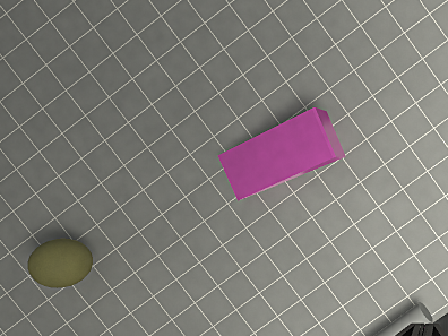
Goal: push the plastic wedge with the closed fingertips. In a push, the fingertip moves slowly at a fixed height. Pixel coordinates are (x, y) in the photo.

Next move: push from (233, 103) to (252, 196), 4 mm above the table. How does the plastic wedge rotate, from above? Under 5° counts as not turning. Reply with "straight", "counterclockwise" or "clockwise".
counterclockwise
